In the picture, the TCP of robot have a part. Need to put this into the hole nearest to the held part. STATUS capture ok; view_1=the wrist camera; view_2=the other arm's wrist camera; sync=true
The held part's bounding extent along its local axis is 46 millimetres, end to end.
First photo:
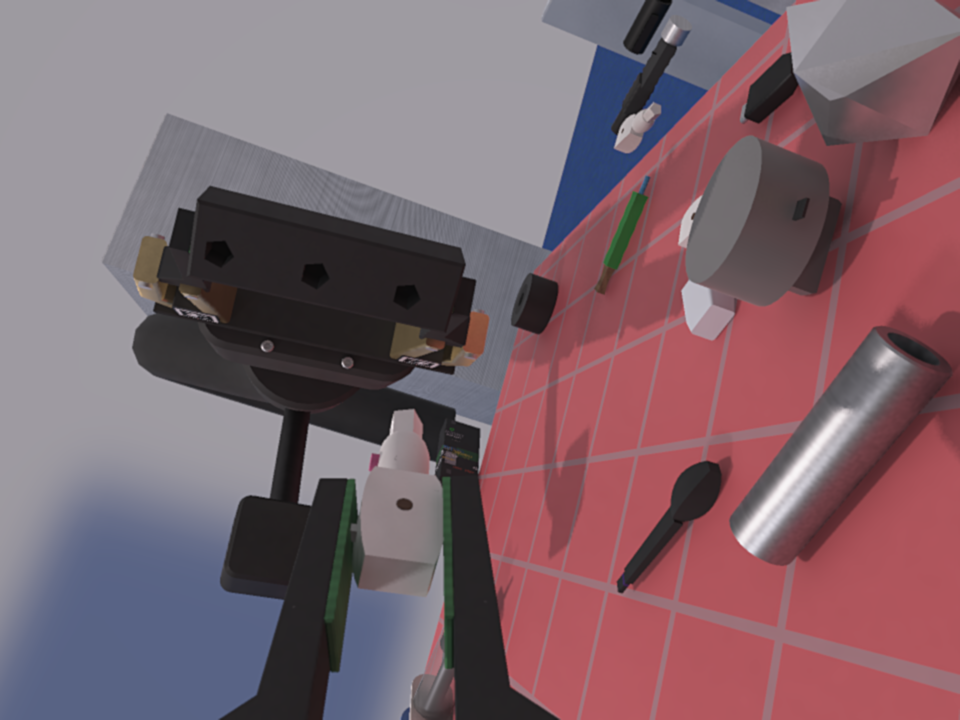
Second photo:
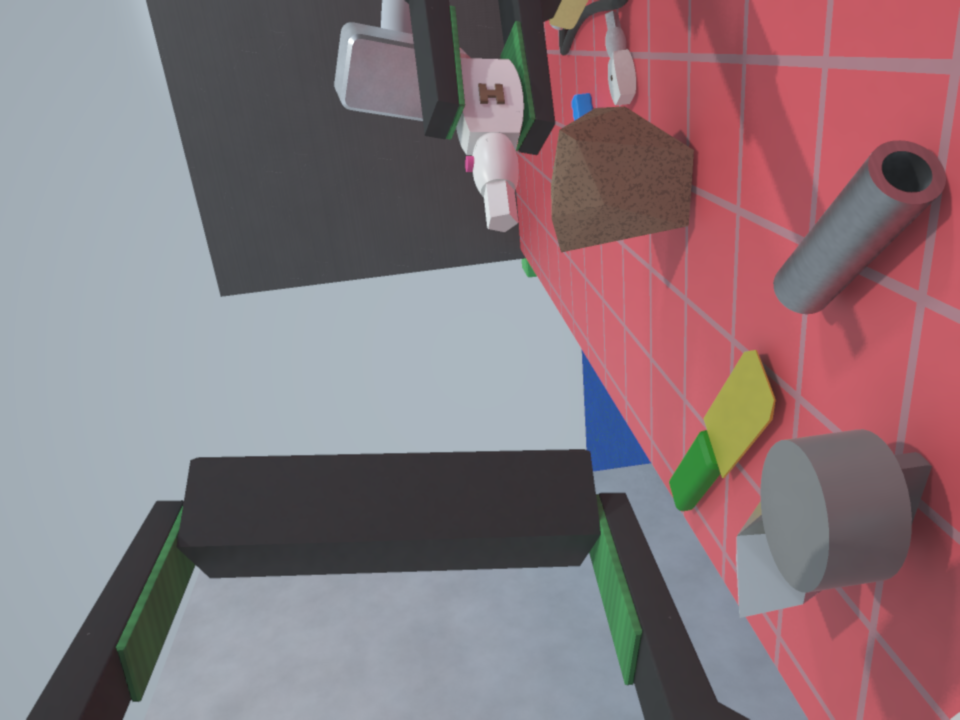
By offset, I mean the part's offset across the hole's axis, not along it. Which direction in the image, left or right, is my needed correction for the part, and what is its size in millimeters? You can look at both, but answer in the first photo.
Right, 2 mm
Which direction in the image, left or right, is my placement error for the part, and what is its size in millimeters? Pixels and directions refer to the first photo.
Left, 2 mm
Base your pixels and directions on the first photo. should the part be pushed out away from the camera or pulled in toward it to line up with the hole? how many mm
pulled in toward the camera, 9 mm
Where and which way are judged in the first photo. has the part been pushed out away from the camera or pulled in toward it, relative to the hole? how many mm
pushed out away from the camera, 9 mm
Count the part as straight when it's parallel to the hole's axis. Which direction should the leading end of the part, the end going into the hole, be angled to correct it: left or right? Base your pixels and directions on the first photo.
left
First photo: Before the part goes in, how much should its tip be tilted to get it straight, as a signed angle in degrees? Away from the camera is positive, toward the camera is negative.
+3.0°
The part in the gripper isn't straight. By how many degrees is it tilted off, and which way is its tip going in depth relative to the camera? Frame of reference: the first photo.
3.0°, tip toward the camera
